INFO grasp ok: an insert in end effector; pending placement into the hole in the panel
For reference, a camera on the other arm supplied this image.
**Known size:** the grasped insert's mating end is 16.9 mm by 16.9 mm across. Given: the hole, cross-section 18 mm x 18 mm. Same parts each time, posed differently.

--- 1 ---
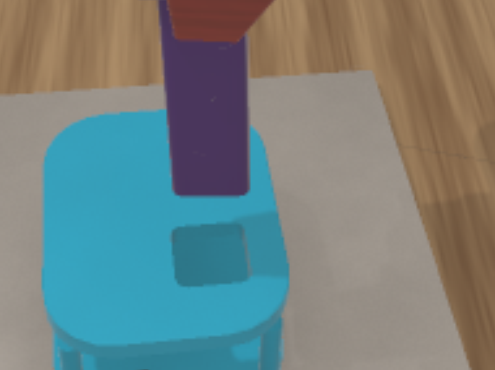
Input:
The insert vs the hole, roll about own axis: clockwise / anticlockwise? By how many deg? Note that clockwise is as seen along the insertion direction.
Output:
Clockwise, 8.4°
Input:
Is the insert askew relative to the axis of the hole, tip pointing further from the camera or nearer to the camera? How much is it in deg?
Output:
Nearer, 4.3°

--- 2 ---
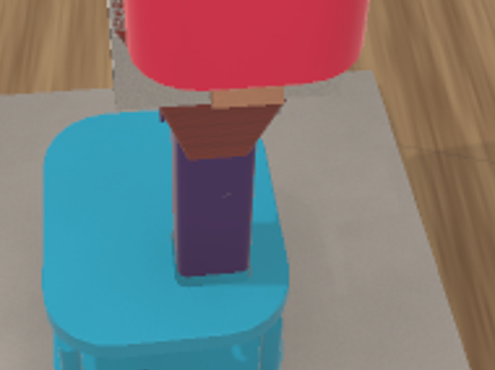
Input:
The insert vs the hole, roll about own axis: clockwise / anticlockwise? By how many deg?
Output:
0.0°
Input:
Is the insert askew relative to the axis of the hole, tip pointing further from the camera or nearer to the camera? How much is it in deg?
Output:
0.0°
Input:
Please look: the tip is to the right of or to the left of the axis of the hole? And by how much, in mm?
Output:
0 mm

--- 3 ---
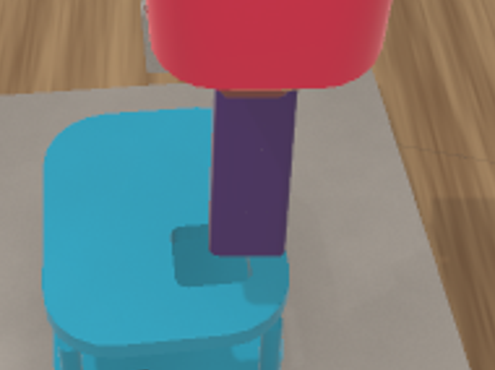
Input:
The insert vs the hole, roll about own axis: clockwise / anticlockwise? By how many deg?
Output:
Clockwise, 6.2°
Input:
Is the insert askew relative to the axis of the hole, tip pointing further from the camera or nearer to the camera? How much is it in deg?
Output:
Nearer, 14.3°
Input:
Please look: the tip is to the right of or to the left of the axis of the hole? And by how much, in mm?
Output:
Right, 8 mm

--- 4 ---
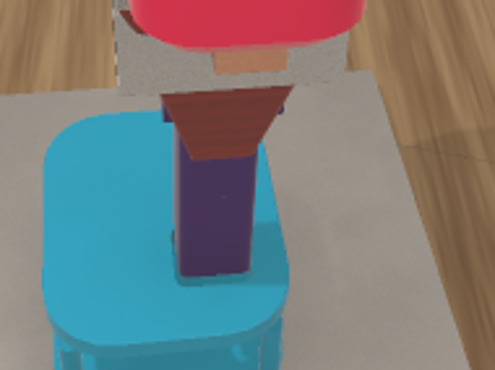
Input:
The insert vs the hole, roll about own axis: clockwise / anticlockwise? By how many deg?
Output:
0.0°
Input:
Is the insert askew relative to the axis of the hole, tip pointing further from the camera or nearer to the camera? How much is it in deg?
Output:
Nearer, 0.1°
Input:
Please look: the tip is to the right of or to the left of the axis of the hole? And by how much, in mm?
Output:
0 mm
